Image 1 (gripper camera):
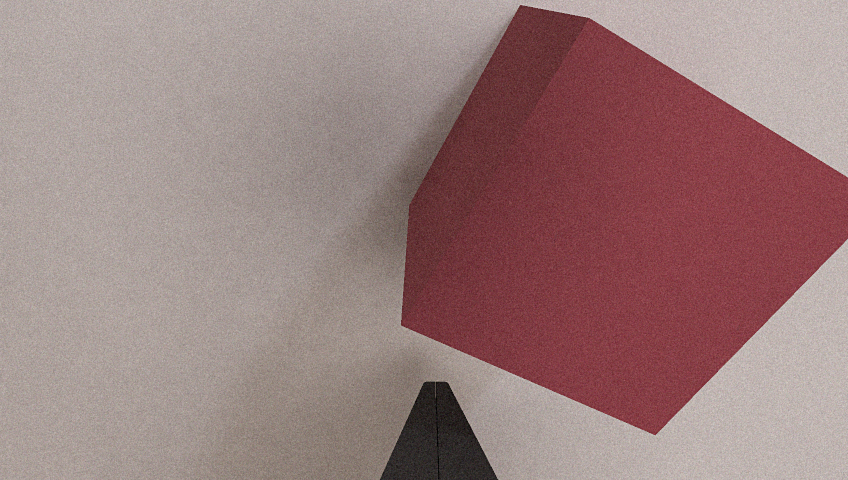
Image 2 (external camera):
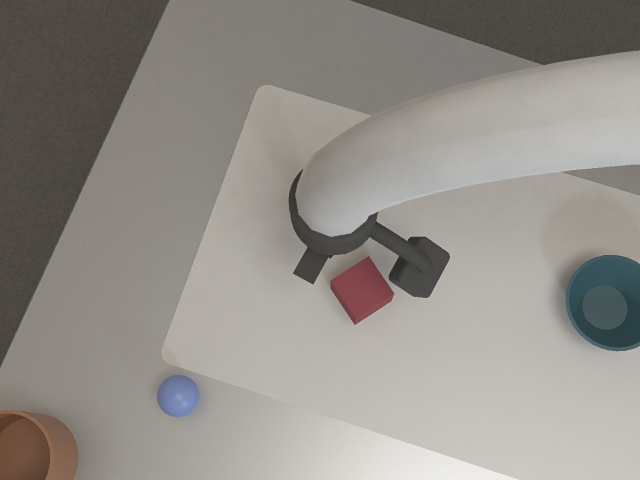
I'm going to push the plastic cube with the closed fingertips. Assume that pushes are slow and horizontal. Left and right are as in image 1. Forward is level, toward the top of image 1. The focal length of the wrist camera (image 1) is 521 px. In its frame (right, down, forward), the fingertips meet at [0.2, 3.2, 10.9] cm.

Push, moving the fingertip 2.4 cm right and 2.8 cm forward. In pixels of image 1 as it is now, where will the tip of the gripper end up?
[565, 276]

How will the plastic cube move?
It slides, and turns counterclockwise by about 25° (seen from above).
